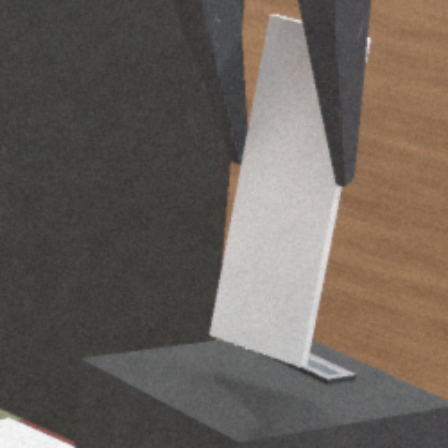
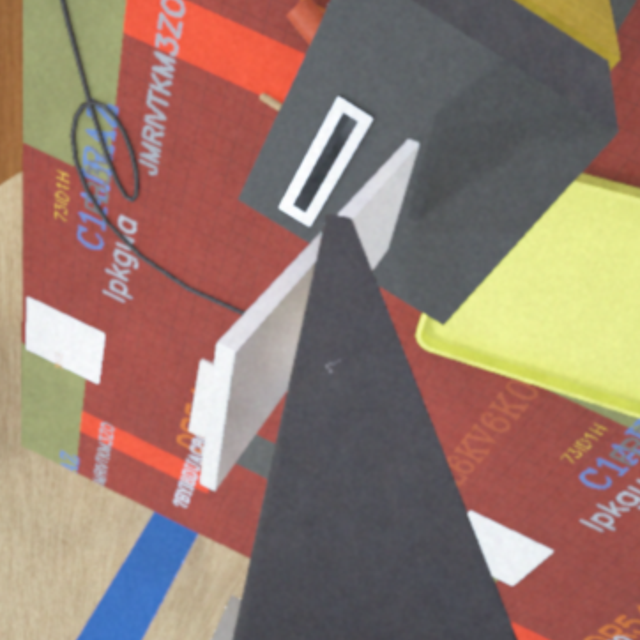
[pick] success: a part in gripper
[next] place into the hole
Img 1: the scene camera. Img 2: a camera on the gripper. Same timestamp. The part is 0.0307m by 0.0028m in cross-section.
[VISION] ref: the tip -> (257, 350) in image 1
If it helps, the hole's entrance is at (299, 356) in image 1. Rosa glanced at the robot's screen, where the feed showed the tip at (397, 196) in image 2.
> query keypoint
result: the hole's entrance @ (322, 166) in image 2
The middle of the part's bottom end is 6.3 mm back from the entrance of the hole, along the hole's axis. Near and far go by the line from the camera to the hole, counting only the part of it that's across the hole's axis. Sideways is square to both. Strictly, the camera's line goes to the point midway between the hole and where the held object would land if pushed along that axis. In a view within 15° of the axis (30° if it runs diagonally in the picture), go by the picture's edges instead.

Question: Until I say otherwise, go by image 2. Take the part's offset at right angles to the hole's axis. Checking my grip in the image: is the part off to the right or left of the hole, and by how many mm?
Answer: Right, 20.7 mm

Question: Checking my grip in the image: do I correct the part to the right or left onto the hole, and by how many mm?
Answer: Left, 20.7 mm

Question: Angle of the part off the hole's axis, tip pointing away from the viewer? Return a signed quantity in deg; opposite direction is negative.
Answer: +1

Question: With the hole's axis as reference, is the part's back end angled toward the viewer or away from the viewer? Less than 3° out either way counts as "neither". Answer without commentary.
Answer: neither

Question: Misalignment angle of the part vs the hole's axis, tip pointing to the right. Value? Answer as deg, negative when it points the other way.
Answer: +7

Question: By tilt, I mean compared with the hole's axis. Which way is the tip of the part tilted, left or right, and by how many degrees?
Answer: Right, 7 degrees

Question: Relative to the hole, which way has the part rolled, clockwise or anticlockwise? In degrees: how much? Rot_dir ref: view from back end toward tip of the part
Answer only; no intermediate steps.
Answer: 16° anticlockwise

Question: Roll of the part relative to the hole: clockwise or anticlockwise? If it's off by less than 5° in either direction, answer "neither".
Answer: Anticlockwise

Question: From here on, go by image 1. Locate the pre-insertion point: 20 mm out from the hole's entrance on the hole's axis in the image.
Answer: (305, 286)

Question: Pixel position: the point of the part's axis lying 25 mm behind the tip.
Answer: (274, 260)

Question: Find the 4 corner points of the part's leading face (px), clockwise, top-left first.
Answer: (209, 335), (215, 334), (306, 366), (300, 367)

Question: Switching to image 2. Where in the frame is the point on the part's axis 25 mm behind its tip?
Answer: (363, 239)

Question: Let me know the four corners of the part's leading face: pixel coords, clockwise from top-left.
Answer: (408, 139), (419, 142), (387, 248), (378, 244)

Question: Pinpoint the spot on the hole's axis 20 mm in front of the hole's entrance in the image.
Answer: (298, 200)

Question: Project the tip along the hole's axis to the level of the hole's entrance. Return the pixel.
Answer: (402, 185)

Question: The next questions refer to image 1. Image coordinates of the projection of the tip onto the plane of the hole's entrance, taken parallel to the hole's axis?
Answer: (255, 373)

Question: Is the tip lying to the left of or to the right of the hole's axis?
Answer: Left

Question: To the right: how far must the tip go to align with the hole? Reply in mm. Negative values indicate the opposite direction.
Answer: +11.4
